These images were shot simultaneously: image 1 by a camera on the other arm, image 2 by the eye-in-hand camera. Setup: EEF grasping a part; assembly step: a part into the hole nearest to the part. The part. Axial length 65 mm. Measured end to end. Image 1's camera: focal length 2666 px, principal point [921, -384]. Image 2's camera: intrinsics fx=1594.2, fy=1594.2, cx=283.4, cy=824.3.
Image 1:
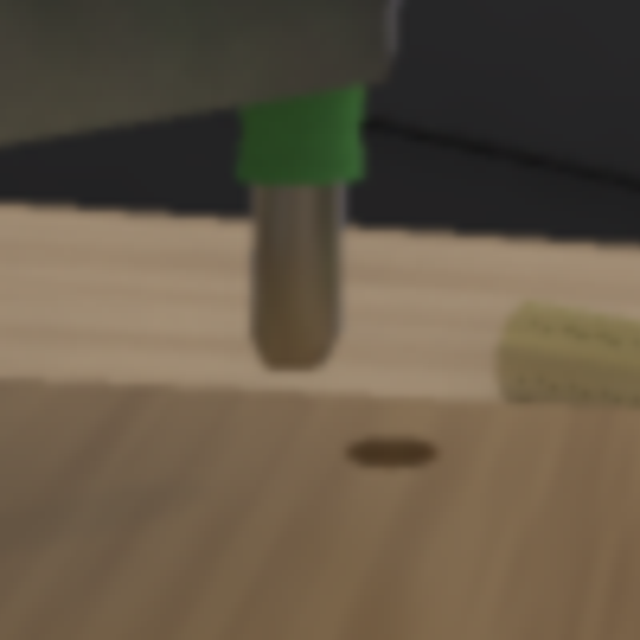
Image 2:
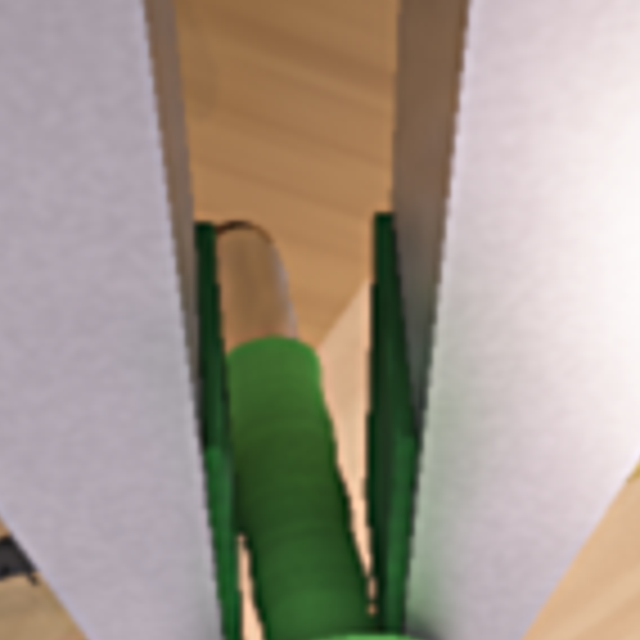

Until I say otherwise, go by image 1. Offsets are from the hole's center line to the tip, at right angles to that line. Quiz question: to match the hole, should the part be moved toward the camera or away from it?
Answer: Away from it
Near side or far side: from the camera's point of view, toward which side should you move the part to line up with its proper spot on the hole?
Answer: Far side
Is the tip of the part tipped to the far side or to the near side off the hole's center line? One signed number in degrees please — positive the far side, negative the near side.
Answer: -7
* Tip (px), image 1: [294, 366]
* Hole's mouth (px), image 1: [392, 452]
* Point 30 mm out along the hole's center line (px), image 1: [415, 35]
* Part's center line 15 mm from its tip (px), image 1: [300, 149]
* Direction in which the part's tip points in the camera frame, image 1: [-0.01, 1.00, -0.08]
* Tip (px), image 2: [239, 246]
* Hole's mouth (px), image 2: [235, 249]
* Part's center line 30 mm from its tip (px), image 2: [303, 558]
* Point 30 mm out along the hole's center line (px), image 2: [249, 541]
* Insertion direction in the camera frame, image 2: [-0.05, -0.91, 0.41]
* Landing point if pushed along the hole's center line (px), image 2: [235, 183]
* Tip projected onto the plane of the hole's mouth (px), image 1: [288, 462]
